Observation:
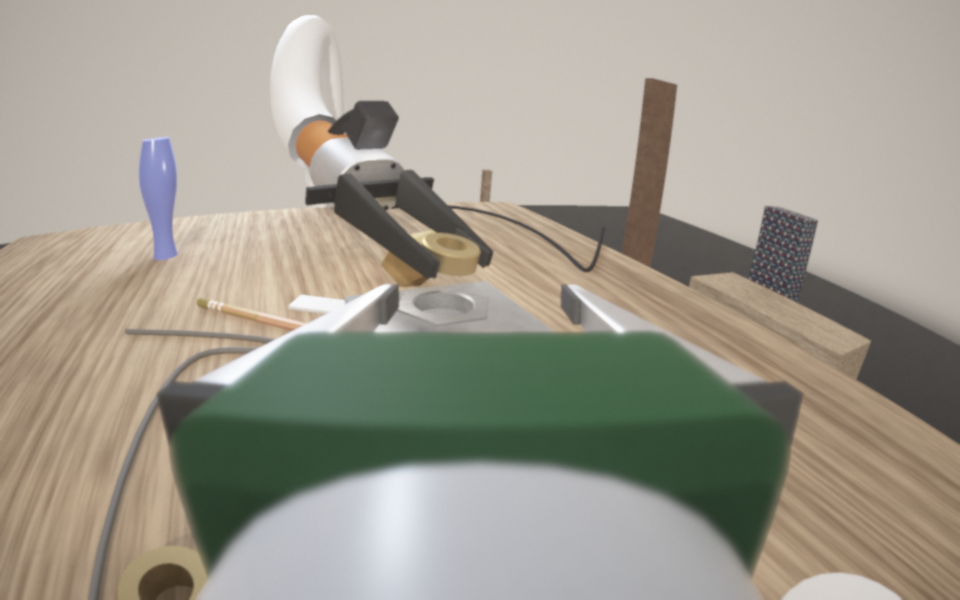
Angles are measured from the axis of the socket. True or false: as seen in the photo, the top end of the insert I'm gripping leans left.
False
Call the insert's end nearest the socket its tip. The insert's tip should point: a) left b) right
b
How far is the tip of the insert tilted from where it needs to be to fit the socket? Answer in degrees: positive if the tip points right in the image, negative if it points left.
-8.7°
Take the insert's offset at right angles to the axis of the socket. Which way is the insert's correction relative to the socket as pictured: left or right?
Left
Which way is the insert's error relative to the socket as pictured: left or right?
Right
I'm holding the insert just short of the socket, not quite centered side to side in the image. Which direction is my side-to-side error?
Rightward.
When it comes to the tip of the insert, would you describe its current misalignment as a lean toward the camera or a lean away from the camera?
Away
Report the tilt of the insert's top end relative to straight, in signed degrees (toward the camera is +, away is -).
+5.0°
